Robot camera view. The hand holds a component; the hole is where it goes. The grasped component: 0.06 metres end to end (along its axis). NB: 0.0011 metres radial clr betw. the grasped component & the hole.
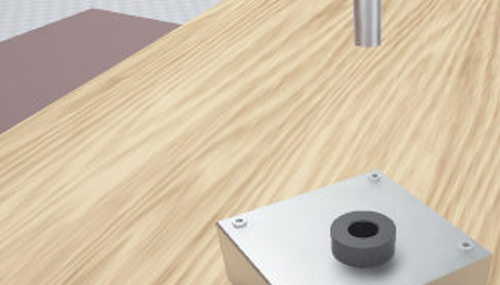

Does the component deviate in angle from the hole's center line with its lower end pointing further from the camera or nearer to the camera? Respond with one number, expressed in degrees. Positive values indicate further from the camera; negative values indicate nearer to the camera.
-7
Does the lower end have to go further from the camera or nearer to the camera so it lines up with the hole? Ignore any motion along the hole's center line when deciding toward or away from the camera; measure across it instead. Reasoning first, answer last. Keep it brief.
Lower end at x=367, y=44, hole at x=363, y=228
Gap along the axis ≈ 43.5 mm
Pushed straight in, it lands at x=367, y=216
Its miss has a component of 12.5 px further from the camera
Scale that way ≈ 2.04 px/mm
Offset = 12.5 / 2.04 = 6.1 mm
Answer: nearer
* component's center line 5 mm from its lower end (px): x=367, y=17
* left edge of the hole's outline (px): x=348, y=228
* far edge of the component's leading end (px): x=367, y=41
